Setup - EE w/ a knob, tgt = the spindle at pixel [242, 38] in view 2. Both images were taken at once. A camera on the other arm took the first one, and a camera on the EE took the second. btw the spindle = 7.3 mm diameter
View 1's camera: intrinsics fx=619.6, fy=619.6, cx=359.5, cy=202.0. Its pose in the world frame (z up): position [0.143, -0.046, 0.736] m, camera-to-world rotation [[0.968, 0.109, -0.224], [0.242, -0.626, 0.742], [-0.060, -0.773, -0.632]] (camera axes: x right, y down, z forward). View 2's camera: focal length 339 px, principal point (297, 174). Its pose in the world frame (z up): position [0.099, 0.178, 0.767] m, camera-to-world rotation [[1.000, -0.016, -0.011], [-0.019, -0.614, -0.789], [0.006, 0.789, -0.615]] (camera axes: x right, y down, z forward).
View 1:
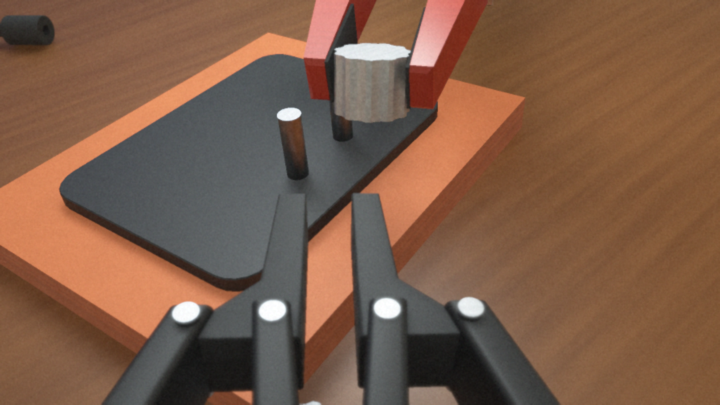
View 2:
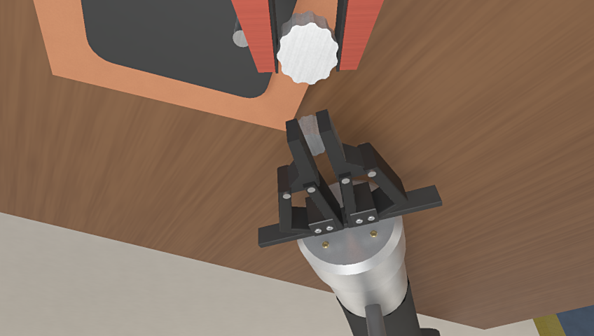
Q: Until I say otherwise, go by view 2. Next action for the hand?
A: Swing the knob's tail end 14 degrees to the far side, pivoting on its leading end. Shift the knob 25.5 mm left and 4.0 mm to the far side. Then guide it straight on.
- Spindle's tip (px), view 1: (288, 114)
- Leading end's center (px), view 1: (371, 110)
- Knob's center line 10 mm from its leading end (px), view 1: (372, 76)
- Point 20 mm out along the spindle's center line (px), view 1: (279, 53)
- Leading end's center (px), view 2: (306, 40)
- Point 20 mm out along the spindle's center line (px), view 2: (236, 68)
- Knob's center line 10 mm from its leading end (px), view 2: (307, 48)
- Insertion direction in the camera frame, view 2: [-0.01, -0.79, 0.61]
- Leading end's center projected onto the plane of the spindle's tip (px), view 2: (306, 36)
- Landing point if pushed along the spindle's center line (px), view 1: (372, 119)
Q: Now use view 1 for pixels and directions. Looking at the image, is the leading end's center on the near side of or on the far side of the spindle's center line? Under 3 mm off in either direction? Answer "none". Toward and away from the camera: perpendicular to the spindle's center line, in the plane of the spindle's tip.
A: Near side
